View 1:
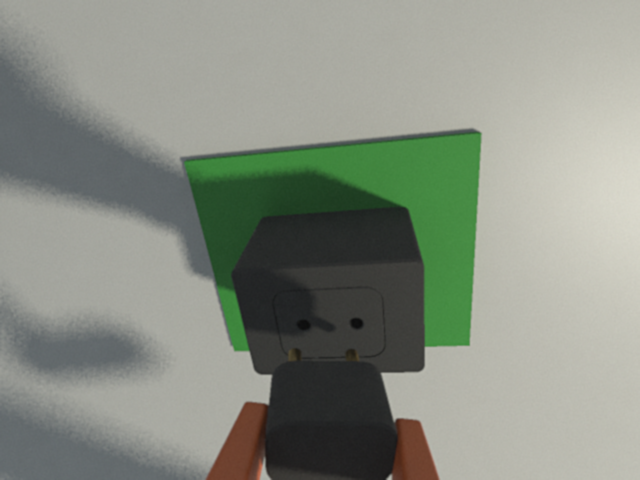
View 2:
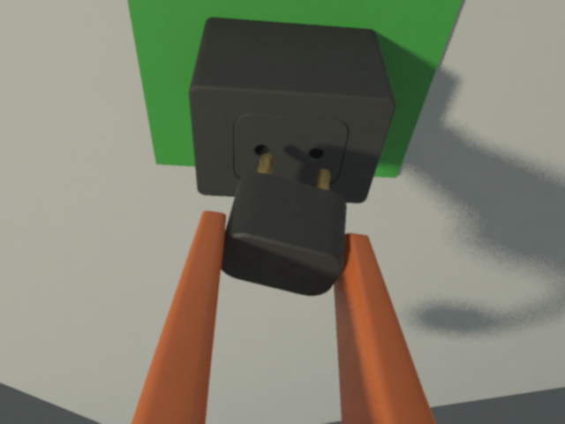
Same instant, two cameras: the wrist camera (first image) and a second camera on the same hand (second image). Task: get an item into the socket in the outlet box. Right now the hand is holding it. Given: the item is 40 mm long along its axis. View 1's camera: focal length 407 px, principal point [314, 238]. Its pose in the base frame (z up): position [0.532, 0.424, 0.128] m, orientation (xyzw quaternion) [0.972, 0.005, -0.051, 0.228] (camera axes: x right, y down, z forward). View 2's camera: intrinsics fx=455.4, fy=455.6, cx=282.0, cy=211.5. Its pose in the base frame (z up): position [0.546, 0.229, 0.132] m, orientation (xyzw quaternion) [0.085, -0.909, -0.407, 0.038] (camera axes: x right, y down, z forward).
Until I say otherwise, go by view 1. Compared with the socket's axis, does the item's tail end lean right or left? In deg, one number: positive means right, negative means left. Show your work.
Leading end at [323, 352]
30 mm back along its center line: [328, 424]
If it were straight, that would be at [314, 428]
The difference has a component of 13.8 px right
At about 3.68 px/mm, that's 13.8 / 3.68 = 3.8 mm
Its tail end leans asin(3.8 / 30) = 7° that way, so its leading end points left
So: 7
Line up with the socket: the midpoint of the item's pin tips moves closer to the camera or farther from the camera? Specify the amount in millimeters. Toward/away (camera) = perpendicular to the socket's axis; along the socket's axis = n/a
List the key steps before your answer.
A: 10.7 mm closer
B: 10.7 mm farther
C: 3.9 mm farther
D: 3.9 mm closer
View 1: leading end at [323, 352], socket at [329, 324]
View 2: leading end at [296, 165], socket at [289, 152]
Let g be the gap along the axis, d the offset away from view 1's camera, and s the offset to the right in view 1
s ≈ -1.1 mm
In view 1 it looks 9.4 mm out along the axis: 0.62 g + 0.78 d = 9.4
In view 2 it looks 4.1 mm out along the axis: 0.65 g - 0.72 d - 0.22 s = 4.1
Solving: g = 10.3 mm, d = 3.9 mm
So: D
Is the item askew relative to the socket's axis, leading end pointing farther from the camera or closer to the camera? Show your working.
If it were straight, the item would be seen about 42° from end-on
It's seen about 39° from end-on
Its tail end leans 42 - 39 = 3° closer to the camera, so its leading end points farther from the camera
So: farther
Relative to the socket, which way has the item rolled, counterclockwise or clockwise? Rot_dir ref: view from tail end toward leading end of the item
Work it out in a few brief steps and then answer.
Across its leading end, its midline runs from [289, 352] to [357, 352]
Matched to the socket, that would run from [289, 356] to [357, 348]
So it's rolled about 9° clockwise
So: clockwise
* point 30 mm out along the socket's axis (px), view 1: [322, 390]
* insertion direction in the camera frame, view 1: [0.10, -0.44, 0.89]
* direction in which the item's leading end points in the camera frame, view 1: [-0.03, -0.39, 0.92]
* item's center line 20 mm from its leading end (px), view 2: [288, 211]
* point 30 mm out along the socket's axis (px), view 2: [290, 217]
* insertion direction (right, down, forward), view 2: [0.00, -0.75, 0.67]
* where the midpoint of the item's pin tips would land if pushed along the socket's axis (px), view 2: [295, 144]
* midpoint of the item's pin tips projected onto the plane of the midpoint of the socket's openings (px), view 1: [325, 333]
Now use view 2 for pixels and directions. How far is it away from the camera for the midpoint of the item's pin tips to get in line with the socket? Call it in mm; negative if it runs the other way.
3.4
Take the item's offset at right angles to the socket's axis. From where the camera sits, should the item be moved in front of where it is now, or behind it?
behind
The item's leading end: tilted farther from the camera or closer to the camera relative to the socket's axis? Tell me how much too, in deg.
2° closer
